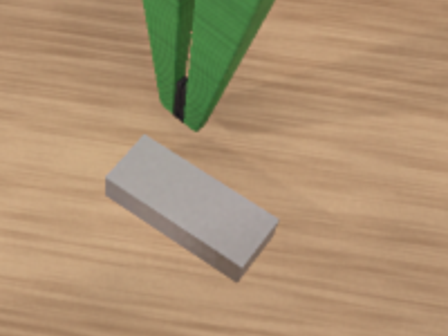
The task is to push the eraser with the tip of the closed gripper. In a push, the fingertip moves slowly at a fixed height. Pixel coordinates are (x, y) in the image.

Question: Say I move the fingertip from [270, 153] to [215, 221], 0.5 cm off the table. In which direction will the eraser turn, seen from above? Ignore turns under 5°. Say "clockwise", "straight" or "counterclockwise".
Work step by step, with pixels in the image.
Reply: In the image, it goes mostly down.
The center of mass is at [189, 207].
The push's line passes right of the center of mass.
Pushing down, right of the center of mass, turns it clockwise.
Answer: clockwise
